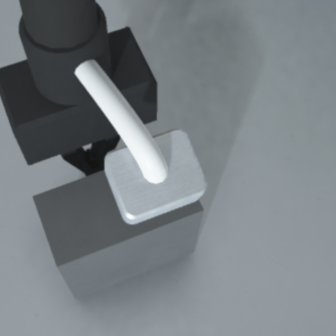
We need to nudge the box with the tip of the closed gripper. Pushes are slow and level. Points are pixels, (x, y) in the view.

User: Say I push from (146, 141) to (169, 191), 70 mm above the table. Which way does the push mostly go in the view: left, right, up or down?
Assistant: down

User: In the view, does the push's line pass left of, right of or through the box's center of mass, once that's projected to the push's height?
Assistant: Right of it

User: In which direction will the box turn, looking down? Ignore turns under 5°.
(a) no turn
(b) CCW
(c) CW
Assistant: c
